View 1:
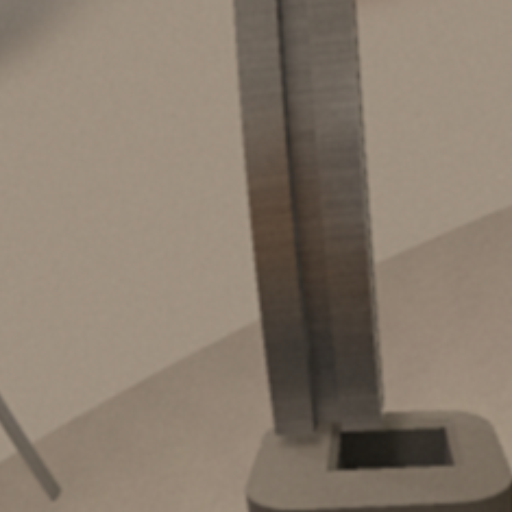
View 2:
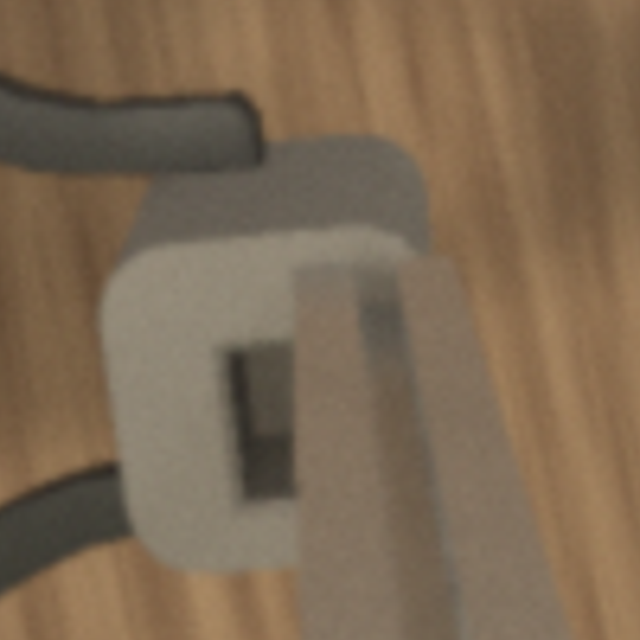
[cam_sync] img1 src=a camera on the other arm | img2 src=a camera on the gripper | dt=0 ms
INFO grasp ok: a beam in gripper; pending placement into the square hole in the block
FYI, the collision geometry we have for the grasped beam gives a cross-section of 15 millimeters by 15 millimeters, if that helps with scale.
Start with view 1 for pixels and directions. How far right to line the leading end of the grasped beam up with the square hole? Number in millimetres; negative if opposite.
+8.5
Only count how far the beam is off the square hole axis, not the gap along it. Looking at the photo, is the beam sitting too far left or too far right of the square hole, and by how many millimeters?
Too far left, 8.5 mm
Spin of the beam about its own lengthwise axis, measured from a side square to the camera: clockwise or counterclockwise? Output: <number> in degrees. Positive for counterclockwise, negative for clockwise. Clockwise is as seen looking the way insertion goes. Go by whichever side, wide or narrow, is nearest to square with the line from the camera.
-7.0
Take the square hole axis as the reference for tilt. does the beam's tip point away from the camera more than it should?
no
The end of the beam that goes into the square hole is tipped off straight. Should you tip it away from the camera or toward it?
away
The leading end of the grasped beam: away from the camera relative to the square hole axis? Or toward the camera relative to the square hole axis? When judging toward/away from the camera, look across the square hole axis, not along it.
Away
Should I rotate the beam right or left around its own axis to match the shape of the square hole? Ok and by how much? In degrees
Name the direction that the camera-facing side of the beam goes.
Right, 2.1°
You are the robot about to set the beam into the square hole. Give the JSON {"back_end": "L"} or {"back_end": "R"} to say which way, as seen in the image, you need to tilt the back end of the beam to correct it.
{"back_end": "R"}
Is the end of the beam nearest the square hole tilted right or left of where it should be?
right
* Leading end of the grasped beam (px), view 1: (333, 415)
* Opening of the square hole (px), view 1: (393, 442)
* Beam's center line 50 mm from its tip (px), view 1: (303, 72)
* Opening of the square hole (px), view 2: (315, 424)
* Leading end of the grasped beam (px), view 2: (377, 337)
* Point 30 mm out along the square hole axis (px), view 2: (305, 547)
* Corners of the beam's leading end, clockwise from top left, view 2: (292, 266), (452, 255), (460, 407), (303, 418)
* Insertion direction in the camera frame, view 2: [-0.09, -0.36, 0.93]
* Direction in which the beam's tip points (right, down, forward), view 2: [-0.14, -0.31, 0.94]
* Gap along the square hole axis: 1.9 mm
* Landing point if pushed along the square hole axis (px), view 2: (377, 331)
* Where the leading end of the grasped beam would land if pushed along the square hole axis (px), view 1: (333, 427)
